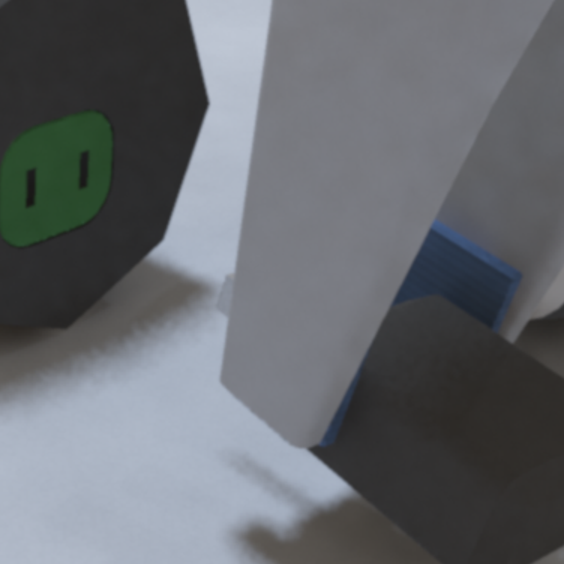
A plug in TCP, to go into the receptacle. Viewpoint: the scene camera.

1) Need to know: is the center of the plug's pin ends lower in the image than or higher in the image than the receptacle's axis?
lower

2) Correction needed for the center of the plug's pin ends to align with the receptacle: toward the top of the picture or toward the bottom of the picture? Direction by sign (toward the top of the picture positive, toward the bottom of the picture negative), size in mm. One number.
3

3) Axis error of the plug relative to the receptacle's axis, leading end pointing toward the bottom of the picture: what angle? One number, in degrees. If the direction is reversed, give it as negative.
-12

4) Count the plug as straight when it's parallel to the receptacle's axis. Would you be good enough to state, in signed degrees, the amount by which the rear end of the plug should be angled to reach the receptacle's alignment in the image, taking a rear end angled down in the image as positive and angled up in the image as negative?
-12°

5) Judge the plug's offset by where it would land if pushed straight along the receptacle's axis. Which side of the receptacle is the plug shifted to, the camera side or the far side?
The far side, 5 mm.

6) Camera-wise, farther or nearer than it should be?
Farther

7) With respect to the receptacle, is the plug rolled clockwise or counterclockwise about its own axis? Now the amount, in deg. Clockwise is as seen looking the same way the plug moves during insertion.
1 deg clockwise

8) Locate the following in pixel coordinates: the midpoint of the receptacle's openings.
[57, 178]

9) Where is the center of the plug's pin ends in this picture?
[253, 279]

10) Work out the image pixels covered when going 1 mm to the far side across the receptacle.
3.8

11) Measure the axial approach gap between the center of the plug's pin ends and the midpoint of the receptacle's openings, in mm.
39

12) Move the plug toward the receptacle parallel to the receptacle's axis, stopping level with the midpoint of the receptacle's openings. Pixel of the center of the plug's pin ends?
[68, 200]

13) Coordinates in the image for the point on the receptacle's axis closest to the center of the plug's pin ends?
[243, 256]
